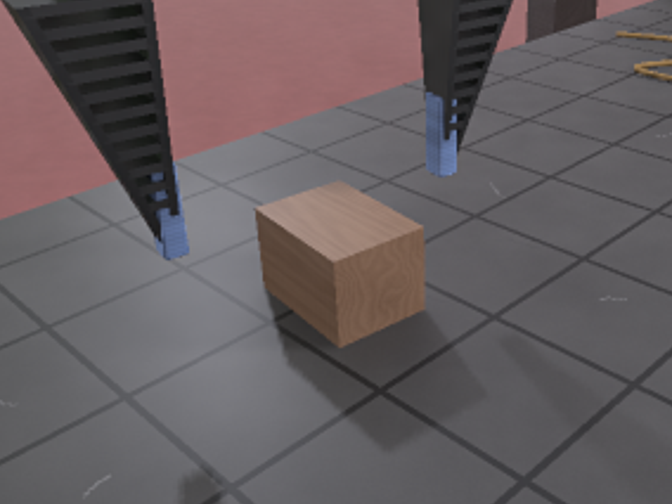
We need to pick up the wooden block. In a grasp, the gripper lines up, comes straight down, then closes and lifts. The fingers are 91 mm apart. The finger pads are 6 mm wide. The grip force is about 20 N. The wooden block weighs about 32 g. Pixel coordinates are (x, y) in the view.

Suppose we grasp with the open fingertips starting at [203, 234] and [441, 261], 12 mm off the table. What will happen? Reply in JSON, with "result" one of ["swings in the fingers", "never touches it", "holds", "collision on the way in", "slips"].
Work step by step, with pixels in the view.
Way in: clear.
The fingers overlap it by 19 mm from their tips.
They meet a corner or a slope.
That's too steep for friction to hold.
Answer: {"result": "slips"}
